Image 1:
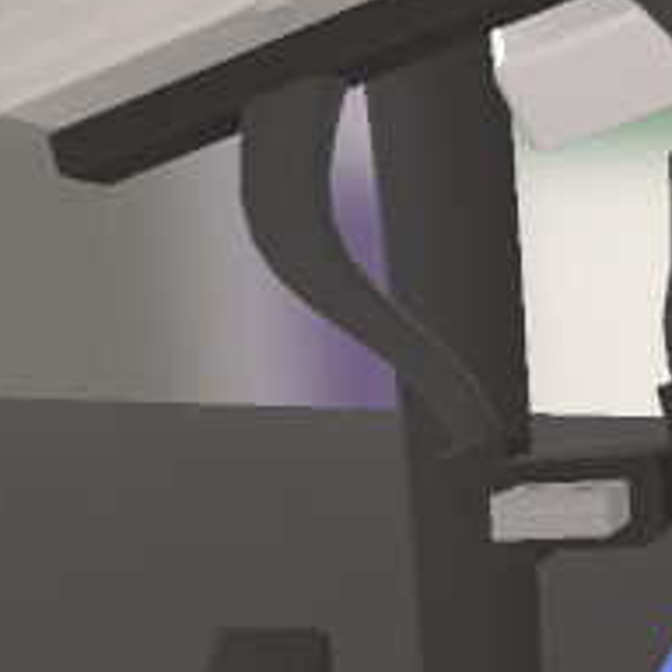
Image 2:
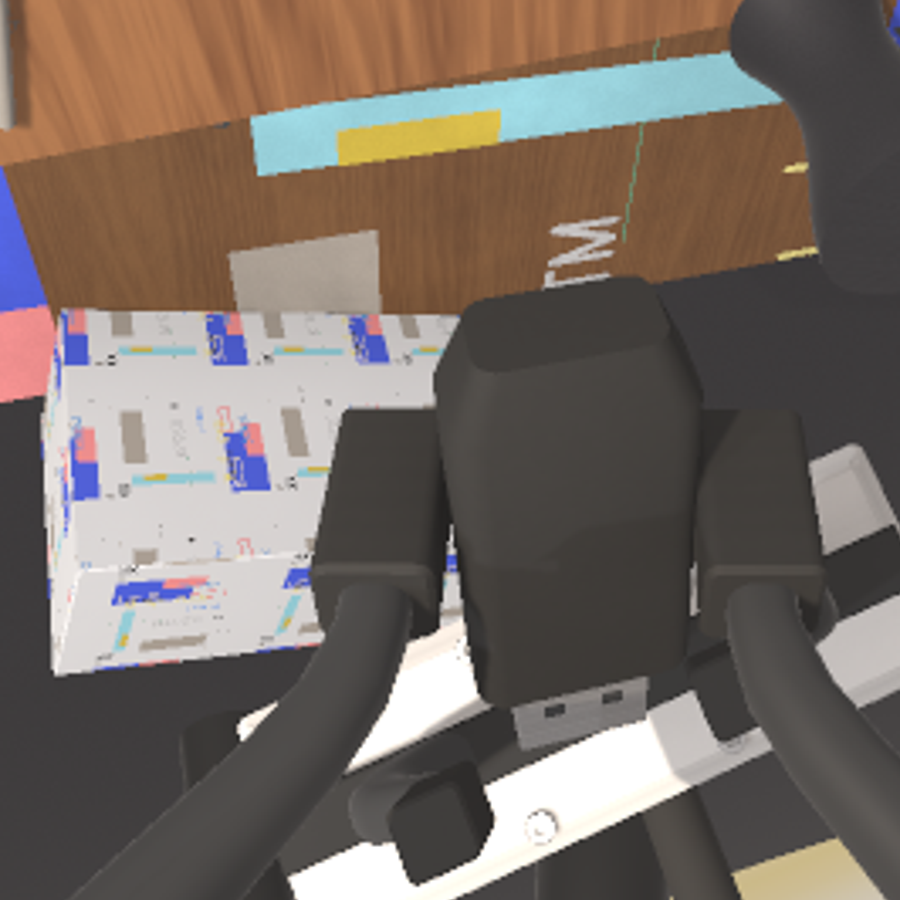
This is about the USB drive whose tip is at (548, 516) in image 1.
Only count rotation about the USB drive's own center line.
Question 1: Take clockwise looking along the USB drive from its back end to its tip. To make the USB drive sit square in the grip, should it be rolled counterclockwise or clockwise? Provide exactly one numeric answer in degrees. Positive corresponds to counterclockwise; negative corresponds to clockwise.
-14
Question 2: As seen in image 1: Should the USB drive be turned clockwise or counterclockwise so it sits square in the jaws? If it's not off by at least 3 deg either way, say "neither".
counterclockwise
